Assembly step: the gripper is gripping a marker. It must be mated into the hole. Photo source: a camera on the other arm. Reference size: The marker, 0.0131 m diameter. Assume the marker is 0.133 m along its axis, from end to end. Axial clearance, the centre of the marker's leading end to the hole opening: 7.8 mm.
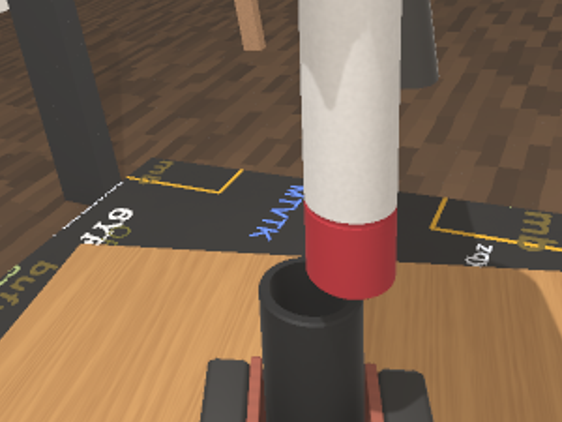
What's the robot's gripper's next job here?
Shift the marker 6.3 mm left and 6.3 mm away from the camera. Then guide it straight in.
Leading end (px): (350, 274)
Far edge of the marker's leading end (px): (348, 250)
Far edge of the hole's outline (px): (310, 261)
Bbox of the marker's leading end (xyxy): [313, 250, 388, 300]
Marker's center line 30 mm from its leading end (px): (349, 90)
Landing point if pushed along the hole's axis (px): (350, 317)
